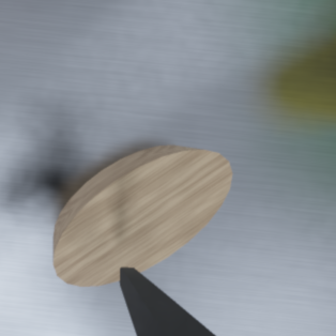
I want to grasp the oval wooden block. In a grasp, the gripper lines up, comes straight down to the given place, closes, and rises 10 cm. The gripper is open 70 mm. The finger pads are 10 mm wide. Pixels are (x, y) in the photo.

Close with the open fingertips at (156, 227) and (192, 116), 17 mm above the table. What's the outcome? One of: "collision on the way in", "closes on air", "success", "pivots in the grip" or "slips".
collision on the way in
